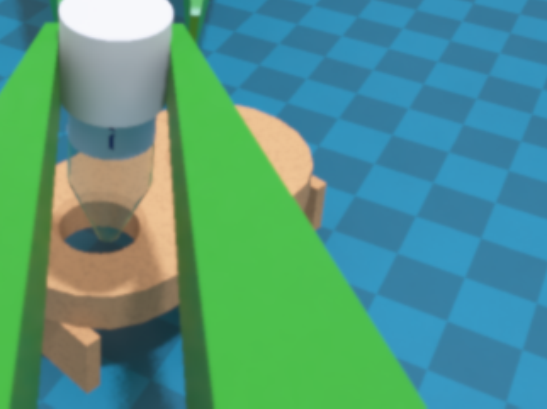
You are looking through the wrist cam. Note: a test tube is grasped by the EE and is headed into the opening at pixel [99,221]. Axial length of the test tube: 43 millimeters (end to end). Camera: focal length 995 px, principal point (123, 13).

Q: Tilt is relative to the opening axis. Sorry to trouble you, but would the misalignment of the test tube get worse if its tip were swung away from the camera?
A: Yes

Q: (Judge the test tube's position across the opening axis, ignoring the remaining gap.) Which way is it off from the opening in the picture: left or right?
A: Right

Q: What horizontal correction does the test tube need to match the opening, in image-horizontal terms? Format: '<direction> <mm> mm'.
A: left 1.5 mm

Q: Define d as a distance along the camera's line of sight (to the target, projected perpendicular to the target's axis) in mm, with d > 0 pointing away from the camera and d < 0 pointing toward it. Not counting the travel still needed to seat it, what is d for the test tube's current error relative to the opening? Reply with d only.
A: -16.0
